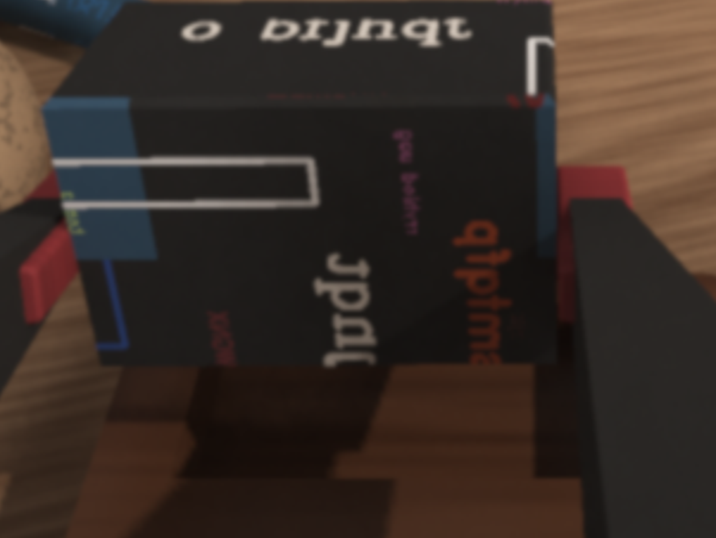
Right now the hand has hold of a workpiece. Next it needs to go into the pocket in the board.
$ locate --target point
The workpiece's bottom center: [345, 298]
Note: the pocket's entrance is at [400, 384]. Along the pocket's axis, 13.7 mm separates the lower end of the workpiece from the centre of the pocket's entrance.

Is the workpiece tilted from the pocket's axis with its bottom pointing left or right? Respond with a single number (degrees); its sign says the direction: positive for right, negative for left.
-3
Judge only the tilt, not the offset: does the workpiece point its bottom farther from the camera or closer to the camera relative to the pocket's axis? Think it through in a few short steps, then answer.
Bottom at [345, 298]
30 mm back along its center line: [327, 121]
If it were straight, that would be at [319, 158]
The difference has a component of 39.3 px farther from the camera
At about 5.72 px/mm, that's 39.3 / 5.72 = 6.9 mm
Its top leans asin(6.9 / 30) = 13° that way, so its bottom points closer to the camera
Answer: closer
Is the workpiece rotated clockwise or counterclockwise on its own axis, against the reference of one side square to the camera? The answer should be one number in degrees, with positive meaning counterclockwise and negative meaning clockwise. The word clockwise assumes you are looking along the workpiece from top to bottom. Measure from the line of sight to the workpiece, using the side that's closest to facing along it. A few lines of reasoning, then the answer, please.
Across its bottom, its midline runs from [143, 300] to [547, 297]
Square to the camera, that would run from [132, 334] to [542, 265]
So it's rolled about 13° clockwise
Answer: -13
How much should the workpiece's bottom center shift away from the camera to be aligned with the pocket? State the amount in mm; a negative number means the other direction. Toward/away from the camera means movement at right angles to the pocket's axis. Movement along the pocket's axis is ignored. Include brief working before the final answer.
Bottom at [345, 298], pocket at [400, 384]
Gap along the axis ≈ 13.7 mm
Pushed straight in, it lands at [355, 352]
Its miss has a component of 42.5 px farther from the camera
Scale that way ≈ 6.07 px/mm
Offset = 42.5 / 6.07 = 7.0 mm
Answer: -7.0
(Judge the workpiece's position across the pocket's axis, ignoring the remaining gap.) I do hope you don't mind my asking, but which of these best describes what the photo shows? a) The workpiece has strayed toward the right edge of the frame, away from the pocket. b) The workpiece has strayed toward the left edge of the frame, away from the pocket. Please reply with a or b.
b
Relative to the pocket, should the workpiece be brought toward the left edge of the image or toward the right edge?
It should be brought toward the right edge.
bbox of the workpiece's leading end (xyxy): [111, 240, 549, 366]
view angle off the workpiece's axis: 48°
